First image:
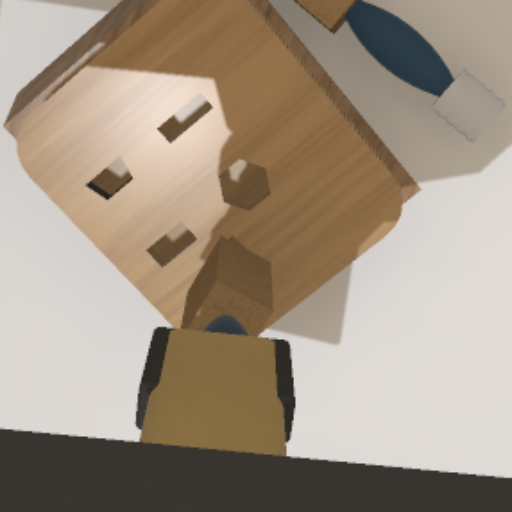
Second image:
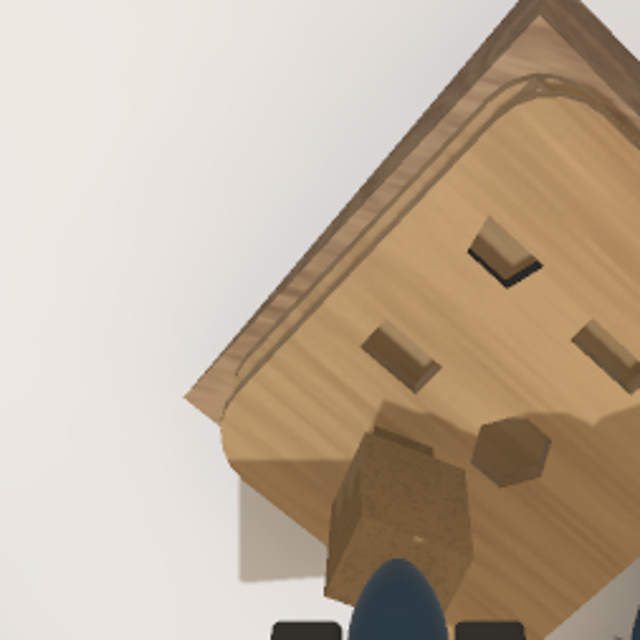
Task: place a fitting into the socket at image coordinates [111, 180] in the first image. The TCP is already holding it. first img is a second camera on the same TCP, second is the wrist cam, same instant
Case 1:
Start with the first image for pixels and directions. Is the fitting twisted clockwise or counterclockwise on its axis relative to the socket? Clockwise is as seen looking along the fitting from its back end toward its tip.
counterclockwise
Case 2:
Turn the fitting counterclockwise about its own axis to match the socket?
no
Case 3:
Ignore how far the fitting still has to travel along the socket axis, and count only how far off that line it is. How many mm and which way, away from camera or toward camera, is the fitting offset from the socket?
9.2 mm away from the camera.
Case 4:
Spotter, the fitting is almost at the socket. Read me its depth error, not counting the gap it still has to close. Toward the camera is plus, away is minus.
-9.2 mm
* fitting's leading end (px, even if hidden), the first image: [230, 255]
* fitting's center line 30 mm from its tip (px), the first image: [226, 313]
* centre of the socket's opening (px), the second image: [501, 256]
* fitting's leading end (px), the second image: [398, 449]
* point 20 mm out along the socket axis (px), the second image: [512, 305]
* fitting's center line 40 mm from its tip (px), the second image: [398, 594]
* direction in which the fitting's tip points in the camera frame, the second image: [0.00, -0.45, 0.90]
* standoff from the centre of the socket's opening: 1.7 mm
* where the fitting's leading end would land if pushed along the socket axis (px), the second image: [398, 444]
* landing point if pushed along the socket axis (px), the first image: [230, 253]
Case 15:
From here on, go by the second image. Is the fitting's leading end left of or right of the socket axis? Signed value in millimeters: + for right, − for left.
-17.6
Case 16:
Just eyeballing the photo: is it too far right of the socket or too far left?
It's too far left.
